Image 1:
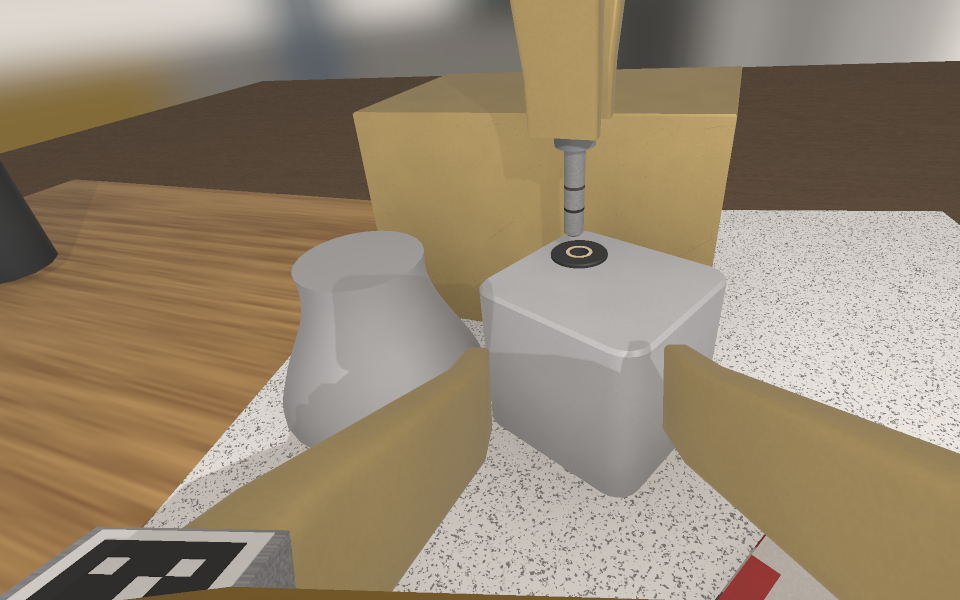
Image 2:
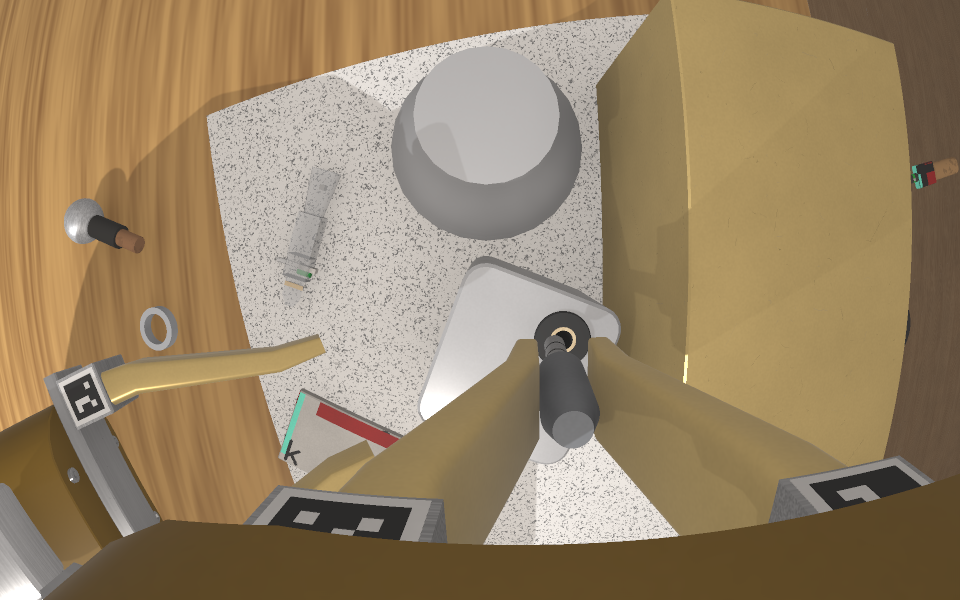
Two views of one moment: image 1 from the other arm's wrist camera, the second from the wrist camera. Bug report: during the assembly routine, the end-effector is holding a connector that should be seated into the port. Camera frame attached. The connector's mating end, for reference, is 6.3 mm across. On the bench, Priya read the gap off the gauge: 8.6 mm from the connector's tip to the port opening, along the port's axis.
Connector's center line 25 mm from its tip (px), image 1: [574, 160]
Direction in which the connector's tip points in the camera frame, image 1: [0.09, 0.80, 0.60]
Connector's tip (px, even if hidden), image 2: [554, 344]

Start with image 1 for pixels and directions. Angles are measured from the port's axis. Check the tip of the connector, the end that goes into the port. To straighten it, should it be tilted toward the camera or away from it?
Toward the camera

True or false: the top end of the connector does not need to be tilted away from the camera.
False

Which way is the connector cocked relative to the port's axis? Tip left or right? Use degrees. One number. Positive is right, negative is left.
-1
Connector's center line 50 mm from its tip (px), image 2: [567, 403]
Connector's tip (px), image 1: [573, 233]

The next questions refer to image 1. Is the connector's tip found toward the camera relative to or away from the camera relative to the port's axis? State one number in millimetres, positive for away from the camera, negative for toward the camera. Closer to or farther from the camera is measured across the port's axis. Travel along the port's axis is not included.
-4

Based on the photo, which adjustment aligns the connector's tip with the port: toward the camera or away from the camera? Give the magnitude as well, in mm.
Away, 4 mm
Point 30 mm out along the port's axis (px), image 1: [580, 165]
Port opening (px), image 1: [579, 251]
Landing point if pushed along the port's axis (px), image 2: [550, 338]
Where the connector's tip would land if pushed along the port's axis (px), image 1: [573, 256]
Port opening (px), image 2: [563, 340]
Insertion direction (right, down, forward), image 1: [0.09, 0.84, 0.53]
